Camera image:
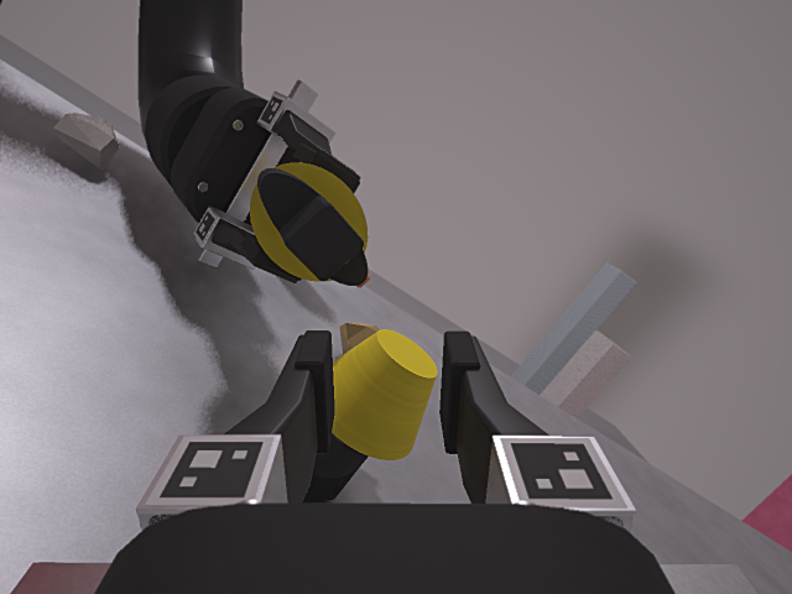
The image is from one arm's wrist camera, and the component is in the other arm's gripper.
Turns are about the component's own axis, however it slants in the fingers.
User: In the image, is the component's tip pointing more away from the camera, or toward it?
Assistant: toward
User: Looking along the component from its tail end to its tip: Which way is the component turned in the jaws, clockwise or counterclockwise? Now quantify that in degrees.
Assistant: counterclockwise, 16 degrees
